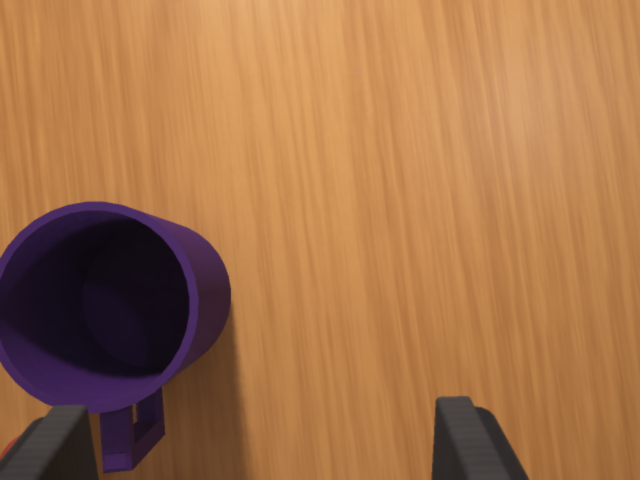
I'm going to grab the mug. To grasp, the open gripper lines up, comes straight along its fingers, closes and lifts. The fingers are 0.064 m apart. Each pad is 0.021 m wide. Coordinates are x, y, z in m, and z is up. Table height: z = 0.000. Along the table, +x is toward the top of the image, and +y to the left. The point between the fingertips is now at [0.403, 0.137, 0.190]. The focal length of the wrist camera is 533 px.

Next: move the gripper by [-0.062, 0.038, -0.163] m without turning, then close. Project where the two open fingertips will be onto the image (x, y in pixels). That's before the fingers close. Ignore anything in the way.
[152, 471] and [283, 467]

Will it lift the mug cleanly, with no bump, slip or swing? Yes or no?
No
